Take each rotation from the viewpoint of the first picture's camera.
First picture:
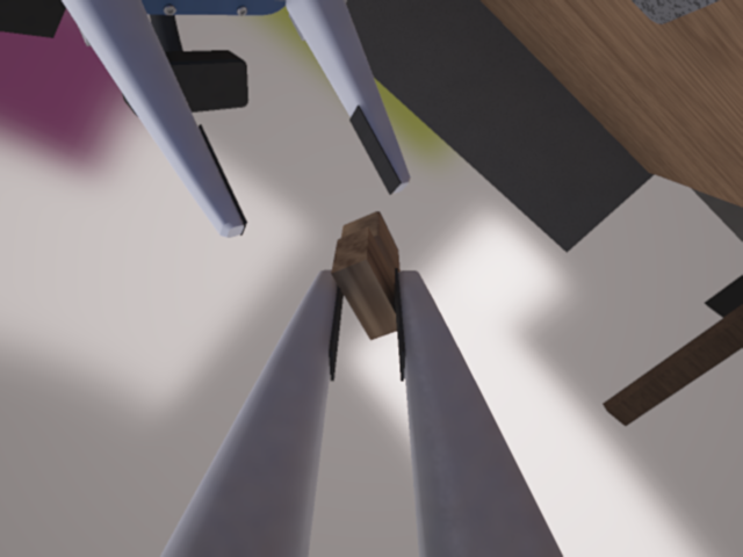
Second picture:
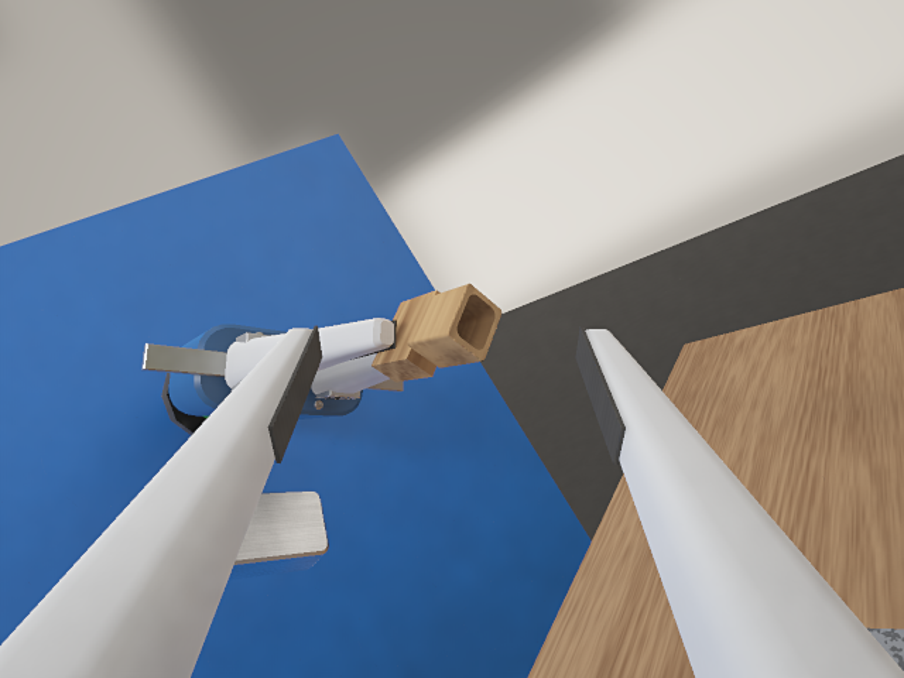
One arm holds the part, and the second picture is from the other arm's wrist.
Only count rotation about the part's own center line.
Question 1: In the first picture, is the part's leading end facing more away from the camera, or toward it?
away
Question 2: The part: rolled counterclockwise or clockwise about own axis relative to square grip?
counterclockwise
